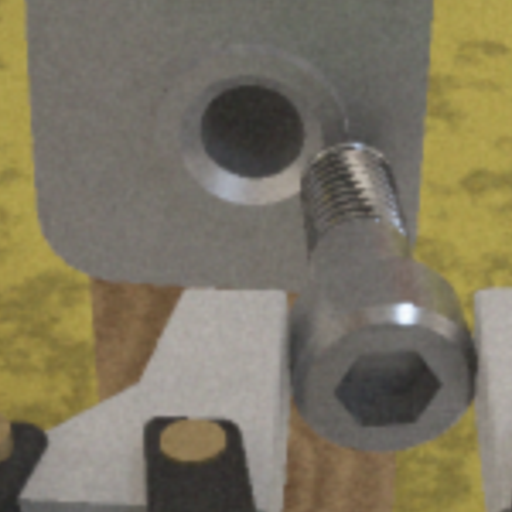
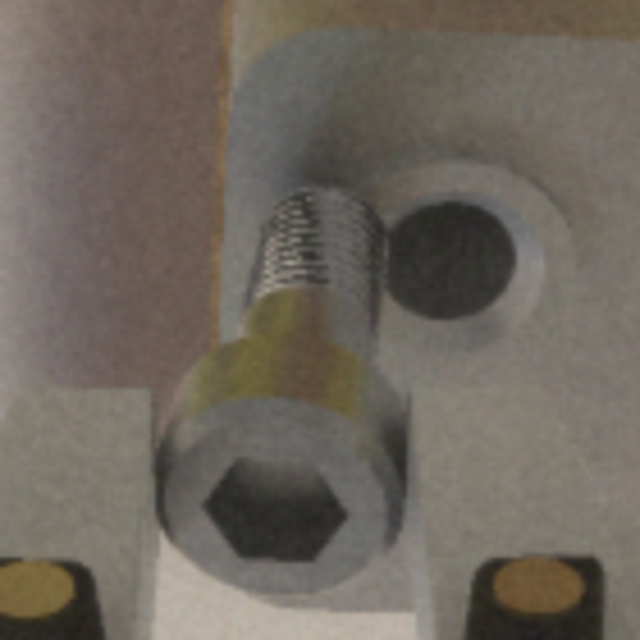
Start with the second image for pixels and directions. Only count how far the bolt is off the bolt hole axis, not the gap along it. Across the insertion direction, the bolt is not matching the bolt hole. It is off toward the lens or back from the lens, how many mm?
Toward the lens, 5.1 mm.
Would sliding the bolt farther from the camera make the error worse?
No
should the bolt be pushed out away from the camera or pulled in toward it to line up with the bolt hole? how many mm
pushed out away from the camera, 5.1 mm
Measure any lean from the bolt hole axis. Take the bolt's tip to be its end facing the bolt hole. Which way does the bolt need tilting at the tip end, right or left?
Left
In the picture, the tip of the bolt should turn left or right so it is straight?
left
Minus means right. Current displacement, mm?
9.3 mm
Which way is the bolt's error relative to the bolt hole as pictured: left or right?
Left
